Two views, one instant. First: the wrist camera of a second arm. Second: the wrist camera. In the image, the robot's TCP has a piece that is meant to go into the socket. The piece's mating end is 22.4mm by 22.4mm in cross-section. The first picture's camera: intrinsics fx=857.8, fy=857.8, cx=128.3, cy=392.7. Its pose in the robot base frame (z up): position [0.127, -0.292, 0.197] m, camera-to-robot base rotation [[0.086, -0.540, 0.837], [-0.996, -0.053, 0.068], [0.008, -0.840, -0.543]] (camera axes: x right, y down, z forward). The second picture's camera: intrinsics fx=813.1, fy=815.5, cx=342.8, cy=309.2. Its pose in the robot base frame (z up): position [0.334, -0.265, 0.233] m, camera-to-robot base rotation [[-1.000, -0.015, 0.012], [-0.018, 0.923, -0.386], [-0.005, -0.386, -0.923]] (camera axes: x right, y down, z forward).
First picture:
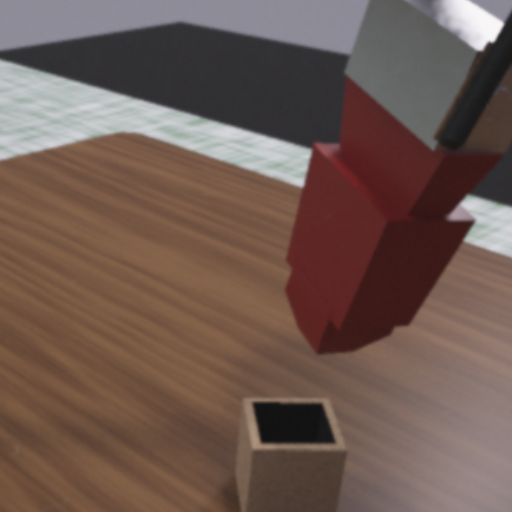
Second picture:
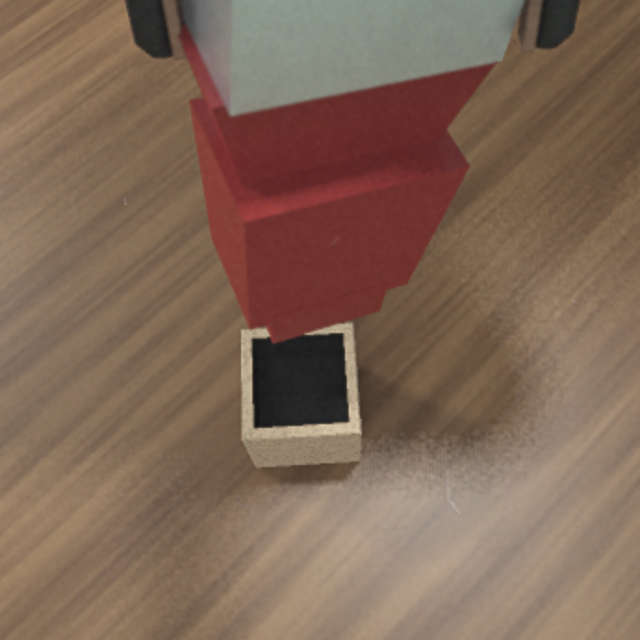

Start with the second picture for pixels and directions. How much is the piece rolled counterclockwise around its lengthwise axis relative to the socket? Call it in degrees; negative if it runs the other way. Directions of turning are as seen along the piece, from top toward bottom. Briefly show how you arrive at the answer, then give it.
Across its bottom, its midline runs from (274, 316) to (327, 301)
Matched to the socket, that would run from (273, 308) to (329, 309)
So it's rolled about 19° counterclockwise
Answer: 19

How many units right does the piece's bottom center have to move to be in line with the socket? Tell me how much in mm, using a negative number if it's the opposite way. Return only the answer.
-2.9

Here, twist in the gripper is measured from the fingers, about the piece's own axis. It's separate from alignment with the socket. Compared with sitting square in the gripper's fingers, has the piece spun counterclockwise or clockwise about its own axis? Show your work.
Across its bottom, its midline runs from (274, 316) to (327, 301)
Square in the fingers, that would run from (273, 306) to (329, 310)
So it's rolled about 23° counterclockwise
Answer: counterclockwise

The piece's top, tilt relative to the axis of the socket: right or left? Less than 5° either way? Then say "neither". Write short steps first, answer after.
Bottom at (301, 308)
50 mm back along its center line: (329, 136)
If it were straight, that would be at (284, 180)
The difference has a component of 52.4 px right
At about 6.47 px/mm, that's 52.4 / 6.47 = 8.1 mm
Its top leans asin(8.1 / 50) = 9° that way, so its bottom points left
Answer: right

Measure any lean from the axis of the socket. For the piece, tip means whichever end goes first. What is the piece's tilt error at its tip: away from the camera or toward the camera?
The tip is off by 9° toward the camera.

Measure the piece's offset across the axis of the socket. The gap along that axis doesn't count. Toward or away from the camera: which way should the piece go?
Toward the camera

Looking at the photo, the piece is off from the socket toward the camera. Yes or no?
No
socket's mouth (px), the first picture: (292, 422)
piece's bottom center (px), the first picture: (325, 340)
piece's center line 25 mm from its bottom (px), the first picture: (355, 267)
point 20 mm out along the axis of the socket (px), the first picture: (300, 366)
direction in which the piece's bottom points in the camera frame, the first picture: [-0.18, 0.74, 0.65]
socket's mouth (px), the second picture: (299, 379)
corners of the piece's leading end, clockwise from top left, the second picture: (264, 293), (317, 279), (338, 324), (285, 340)
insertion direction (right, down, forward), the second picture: [0.01, 0.39, 0.92]
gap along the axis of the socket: 30.2 mm
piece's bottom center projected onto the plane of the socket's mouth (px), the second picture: (308, 357)
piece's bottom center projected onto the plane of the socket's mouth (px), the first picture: (312, 426)

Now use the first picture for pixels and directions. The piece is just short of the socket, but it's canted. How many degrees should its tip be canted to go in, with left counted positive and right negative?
-11°
